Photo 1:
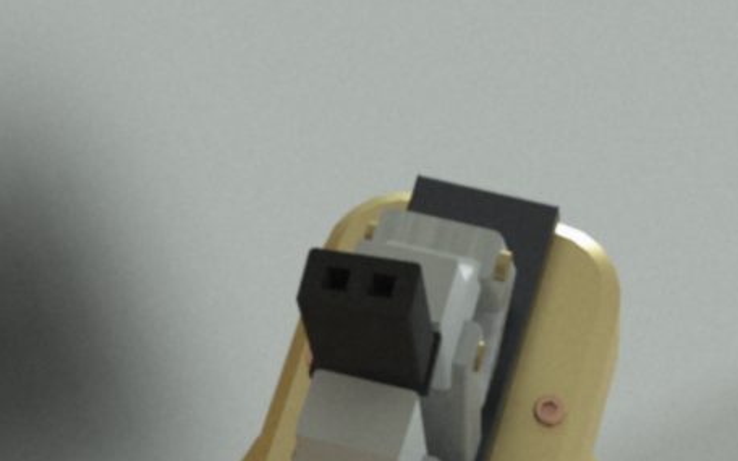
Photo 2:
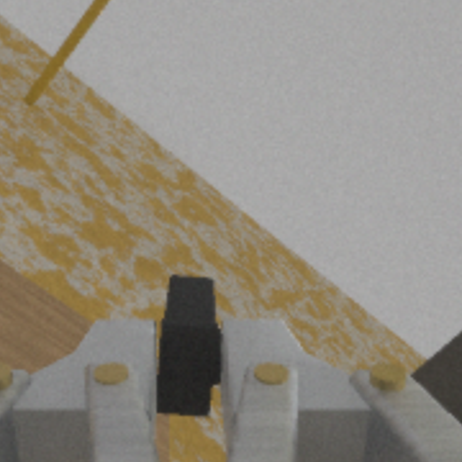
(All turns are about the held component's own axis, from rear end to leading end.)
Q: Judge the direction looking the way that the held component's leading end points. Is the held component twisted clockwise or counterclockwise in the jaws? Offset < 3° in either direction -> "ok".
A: clockwise
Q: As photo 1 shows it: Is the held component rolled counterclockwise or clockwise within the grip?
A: counterclockwise
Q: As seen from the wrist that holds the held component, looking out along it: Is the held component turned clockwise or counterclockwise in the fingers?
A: clockwise
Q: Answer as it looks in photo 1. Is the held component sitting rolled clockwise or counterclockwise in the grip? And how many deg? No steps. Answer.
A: counterclockwise, 4.1°
